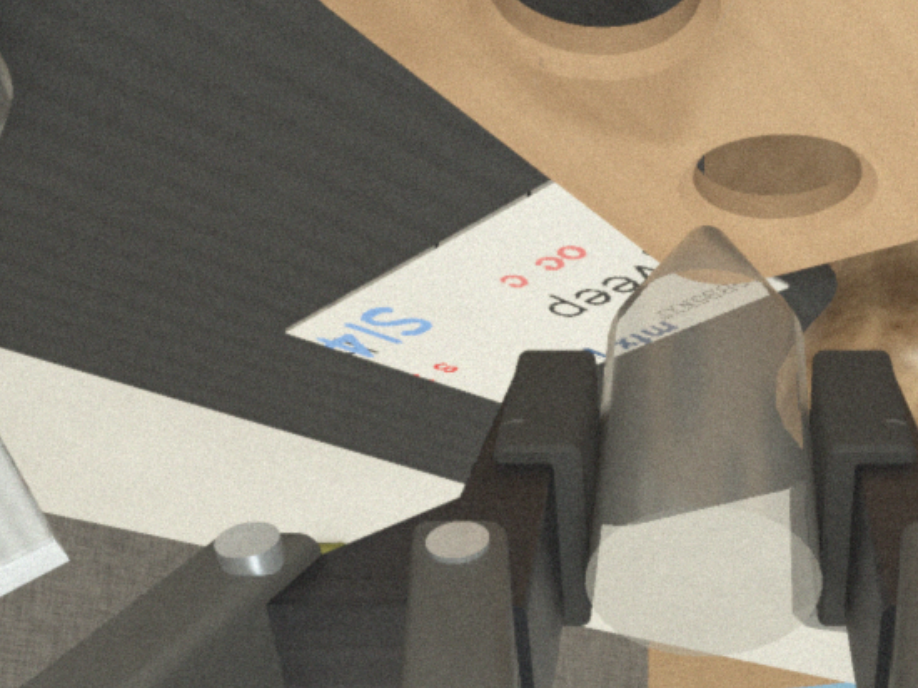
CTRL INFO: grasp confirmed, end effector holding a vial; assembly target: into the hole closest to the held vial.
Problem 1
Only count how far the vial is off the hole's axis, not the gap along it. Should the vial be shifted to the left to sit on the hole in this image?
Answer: No
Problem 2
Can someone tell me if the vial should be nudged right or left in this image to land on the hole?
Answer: It should be nudged right.
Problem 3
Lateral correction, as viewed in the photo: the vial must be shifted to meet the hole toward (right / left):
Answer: Right
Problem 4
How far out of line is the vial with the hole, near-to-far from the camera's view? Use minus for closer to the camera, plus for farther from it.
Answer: -10.4 mm
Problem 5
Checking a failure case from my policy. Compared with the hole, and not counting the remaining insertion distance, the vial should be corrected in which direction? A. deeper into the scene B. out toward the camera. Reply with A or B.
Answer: A
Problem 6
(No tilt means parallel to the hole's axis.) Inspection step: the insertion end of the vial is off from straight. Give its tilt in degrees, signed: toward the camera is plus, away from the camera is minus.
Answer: -26°
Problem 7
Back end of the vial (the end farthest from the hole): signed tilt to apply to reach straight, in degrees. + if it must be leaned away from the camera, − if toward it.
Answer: 26°
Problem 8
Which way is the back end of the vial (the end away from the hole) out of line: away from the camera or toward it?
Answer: Toward it
